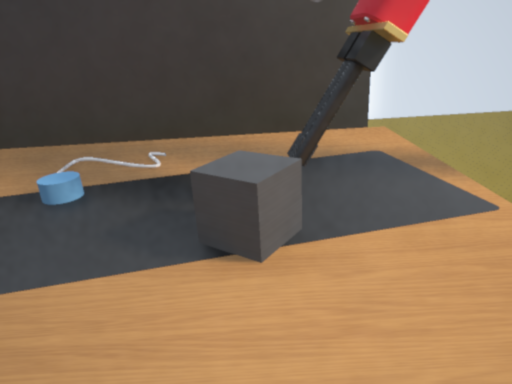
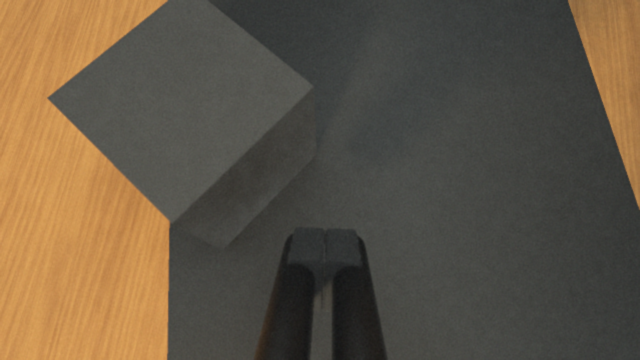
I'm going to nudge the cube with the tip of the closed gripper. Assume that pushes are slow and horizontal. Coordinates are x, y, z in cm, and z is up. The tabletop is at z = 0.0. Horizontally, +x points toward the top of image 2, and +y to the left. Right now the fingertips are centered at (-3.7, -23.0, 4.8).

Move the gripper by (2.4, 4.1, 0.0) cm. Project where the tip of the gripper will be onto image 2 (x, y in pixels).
(207, 181)

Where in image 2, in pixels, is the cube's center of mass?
(206, 131)

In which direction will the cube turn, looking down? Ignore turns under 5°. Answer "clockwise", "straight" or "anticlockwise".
clockwise

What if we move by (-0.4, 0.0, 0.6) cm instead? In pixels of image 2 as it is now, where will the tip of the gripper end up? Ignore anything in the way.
(324, 259)

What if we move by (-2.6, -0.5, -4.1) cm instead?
(337, 328)

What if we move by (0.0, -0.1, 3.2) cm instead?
(330, 234)

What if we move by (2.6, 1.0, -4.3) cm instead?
(302, 204)

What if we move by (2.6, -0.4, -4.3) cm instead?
(332, 206)

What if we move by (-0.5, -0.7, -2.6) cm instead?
(341, 271)
